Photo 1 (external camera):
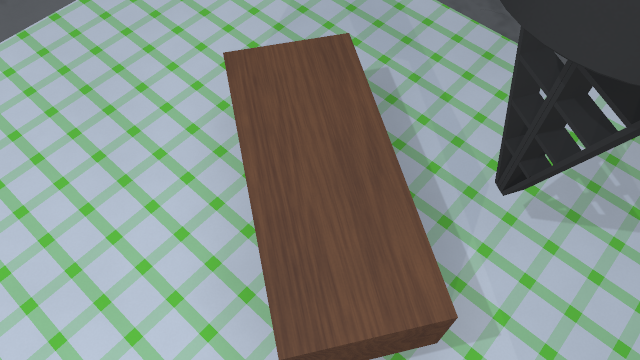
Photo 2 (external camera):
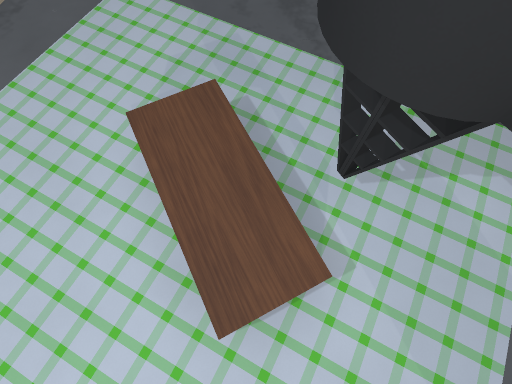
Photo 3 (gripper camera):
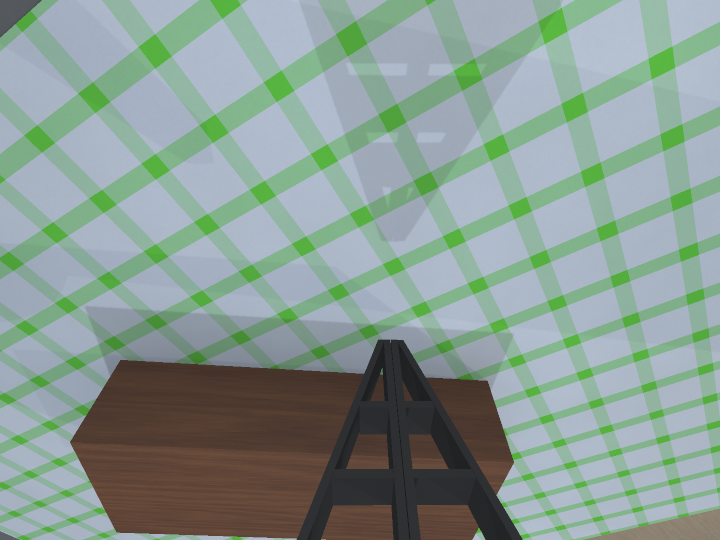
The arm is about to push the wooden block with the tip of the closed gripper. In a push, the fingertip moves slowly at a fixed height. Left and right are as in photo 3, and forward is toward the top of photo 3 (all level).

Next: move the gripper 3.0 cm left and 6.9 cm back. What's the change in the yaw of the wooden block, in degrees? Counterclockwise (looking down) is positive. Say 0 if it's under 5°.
0
